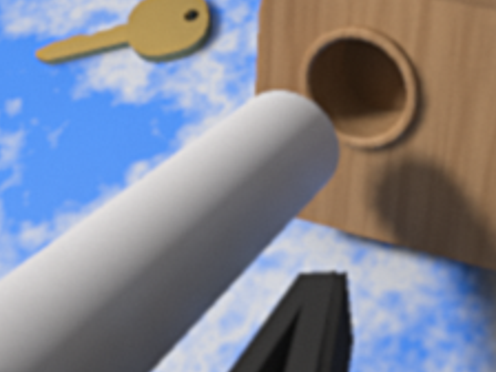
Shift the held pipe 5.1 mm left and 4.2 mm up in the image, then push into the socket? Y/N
No. That move goes the wrong way. Swing the held pipe's tail end 3° up in the image, pivoting on its tip. Shift the held pipe 5.1 mm right and 4.2 mm up in the image. Then slide it straight in.
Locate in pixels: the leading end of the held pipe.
(287, 143)
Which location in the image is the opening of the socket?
(356, 90)
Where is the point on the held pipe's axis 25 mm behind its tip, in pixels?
(211, 210)
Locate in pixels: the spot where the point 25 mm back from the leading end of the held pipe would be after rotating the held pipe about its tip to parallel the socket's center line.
(208, 203)
